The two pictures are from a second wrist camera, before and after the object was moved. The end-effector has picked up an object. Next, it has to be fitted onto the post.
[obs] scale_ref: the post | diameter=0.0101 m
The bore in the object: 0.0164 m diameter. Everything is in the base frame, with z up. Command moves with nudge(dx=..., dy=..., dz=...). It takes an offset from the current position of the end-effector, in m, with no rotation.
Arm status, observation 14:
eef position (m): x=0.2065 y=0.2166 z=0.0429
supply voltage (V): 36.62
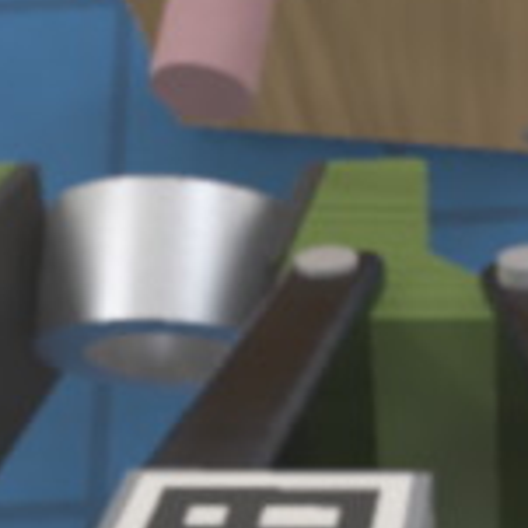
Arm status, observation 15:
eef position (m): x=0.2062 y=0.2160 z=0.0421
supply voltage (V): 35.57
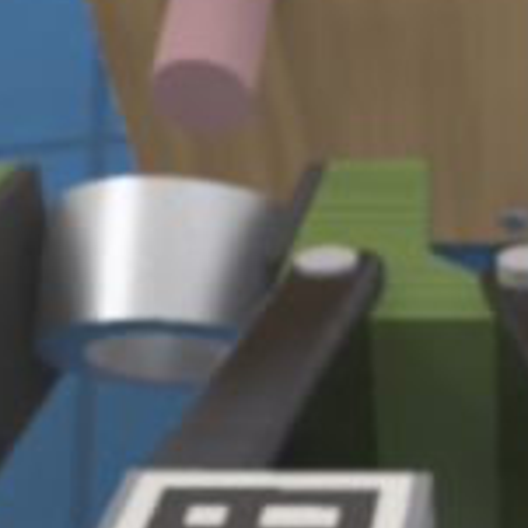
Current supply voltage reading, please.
35.57 V
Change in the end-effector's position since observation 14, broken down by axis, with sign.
x=-0.0003 y=-0.0006 z=-0.0008
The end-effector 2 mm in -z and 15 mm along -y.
nudge(dx=0.0000, dy=-0.0150, dz=-0.0020)
